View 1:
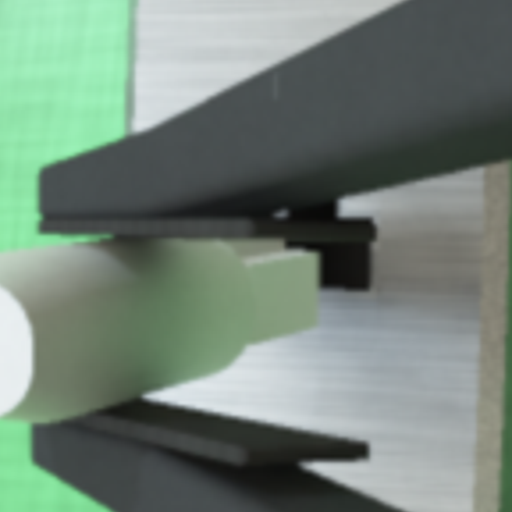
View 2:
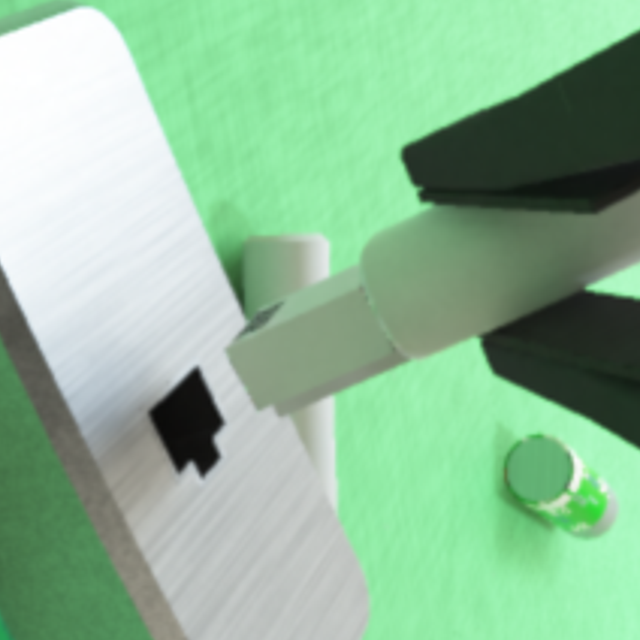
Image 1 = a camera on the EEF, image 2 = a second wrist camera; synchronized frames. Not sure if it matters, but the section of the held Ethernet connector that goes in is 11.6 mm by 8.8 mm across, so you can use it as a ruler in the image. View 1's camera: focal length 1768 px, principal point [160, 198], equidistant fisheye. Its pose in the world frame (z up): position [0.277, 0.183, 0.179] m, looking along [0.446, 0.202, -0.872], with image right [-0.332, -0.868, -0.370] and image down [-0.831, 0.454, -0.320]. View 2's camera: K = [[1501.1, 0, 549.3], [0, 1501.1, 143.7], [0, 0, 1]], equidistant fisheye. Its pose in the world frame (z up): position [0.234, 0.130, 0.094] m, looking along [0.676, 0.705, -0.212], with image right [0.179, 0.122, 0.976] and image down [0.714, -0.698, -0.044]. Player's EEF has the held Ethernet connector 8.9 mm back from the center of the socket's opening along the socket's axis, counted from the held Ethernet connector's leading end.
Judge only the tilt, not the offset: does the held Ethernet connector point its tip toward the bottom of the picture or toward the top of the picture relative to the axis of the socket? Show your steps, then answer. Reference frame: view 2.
Tip at [257, 359]
30 mm back along its center line: [539, 231]
If it were straight, that would be at [546, 267]
The difference has a component of 37.4 px toward the top of the picture
At about 11.35 px/mm, that's 37.4 / 11.35 = 3.3 mm
Its rear end leans asin(3.3 / 30) = 6° that way, so its tip points toward the bottom of the picture
Final answer: Down

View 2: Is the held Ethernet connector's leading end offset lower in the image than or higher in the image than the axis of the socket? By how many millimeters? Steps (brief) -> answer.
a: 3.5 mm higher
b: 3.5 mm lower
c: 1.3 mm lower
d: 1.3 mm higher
Tip at [257, 359], socket at [187, 418]
Gap along the axis ≈ 8.9 mm
Pushed straight in, it lands at [181, 382]
Its miss has a component of 36.3 px toward the top of the picture
Scale that way ≈ 10.34 px/mm
Offset = 36.3 / 10.34 = 3.5 mm
Final answer: a

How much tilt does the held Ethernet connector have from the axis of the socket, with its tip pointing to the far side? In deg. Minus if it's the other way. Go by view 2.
-4

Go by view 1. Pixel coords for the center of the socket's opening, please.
[311, 252]

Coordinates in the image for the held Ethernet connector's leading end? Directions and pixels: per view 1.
[259, 286]

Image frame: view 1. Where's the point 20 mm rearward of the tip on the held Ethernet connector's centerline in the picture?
[149, 309]

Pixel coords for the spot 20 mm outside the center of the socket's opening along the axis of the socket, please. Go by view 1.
[234, 250]

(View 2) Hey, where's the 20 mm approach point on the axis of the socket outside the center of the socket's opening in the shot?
[366, 365]

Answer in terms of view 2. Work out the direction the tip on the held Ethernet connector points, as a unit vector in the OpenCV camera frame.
[-0.89, 0.42, 0.19]

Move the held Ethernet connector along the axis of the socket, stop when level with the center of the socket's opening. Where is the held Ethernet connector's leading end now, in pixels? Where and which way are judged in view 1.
[292, 286]
